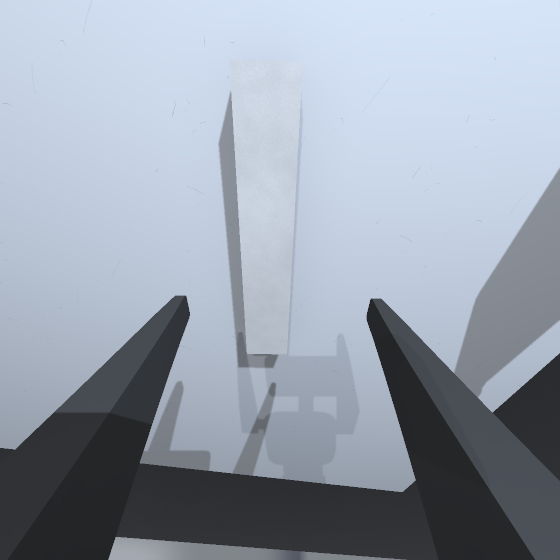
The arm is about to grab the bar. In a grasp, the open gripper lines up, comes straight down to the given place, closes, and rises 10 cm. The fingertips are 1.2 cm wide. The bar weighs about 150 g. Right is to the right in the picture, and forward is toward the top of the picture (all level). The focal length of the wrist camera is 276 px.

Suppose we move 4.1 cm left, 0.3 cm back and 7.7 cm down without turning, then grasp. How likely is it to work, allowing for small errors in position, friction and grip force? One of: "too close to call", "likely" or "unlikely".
unlikely

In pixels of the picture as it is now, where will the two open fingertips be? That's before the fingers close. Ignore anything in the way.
[161, 238] and [278, 240]

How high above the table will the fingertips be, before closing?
1.3 cm

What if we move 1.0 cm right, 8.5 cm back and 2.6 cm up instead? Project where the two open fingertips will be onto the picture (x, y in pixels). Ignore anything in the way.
[222, 458] and [372, 460]

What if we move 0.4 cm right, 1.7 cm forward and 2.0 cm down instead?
[202, 251] and [372, 254]
